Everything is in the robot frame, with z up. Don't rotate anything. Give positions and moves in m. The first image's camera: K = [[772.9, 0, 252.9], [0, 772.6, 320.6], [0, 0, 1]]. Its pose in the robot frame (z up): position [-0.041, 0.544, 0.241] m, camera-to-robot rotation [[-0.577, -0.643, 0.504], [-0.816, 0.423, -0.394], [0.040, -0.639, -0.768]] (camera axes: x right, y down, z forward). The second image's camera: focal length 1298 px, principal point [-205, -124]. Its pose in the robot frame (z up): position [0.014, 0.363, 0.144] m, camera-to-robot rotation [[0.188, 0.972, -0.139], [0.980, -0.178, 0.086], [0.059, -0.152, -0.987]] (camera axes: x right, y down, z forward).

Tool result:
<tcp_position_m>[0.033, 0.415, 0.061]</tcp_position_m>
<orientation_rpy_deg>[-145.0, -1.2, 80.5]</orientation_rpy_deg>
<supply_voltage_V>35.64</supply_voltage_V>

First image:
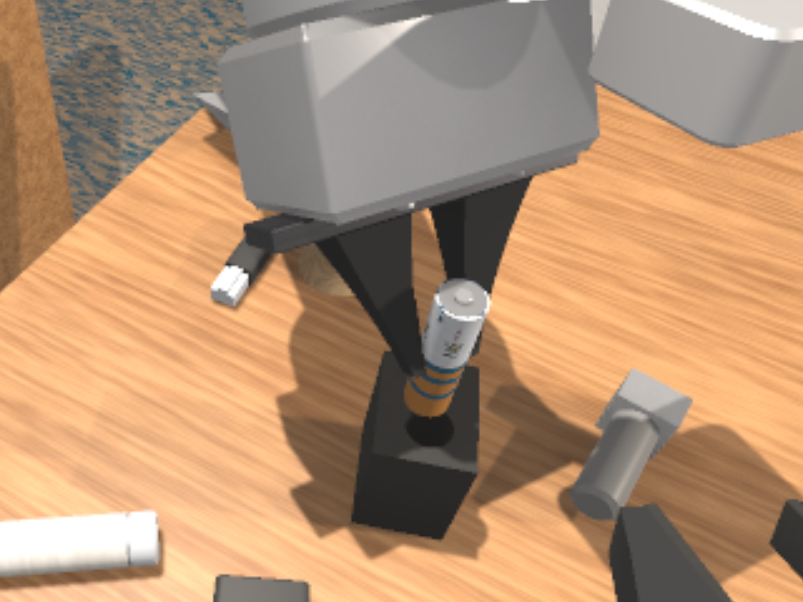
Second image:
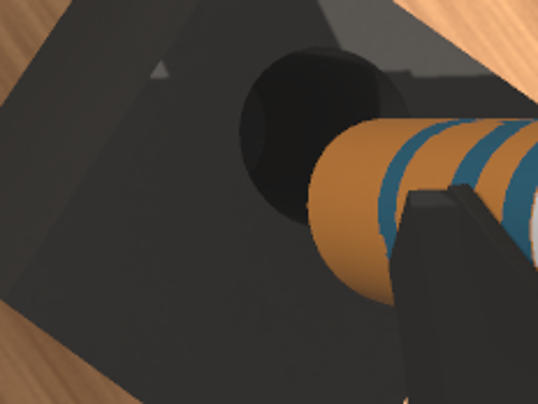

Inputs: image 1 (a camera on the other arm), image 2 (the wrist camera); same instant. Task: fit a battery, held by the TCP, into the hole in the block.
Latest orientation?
[-145.0, -1.2, 80.5]
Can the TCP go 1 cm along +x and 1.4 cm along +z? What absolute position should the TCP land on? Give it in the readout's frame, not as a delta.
[0.043, 0.415, 0.075]
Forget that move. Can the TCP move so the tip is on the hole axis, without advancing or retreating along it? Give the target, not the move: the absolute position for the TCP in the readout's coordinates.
[0.028, 0.416, 0.061]
